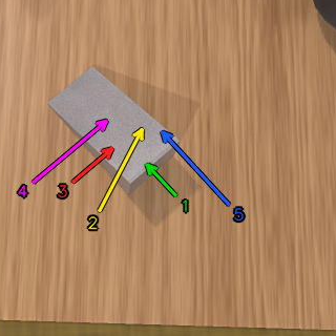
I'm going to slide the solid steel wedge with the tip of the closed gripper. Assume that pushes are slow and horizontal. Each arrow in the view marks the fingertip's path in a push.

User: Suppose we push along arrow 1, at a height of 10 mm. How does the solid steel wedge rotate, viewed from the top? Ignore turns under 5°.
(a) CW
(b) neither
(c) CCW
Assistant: b
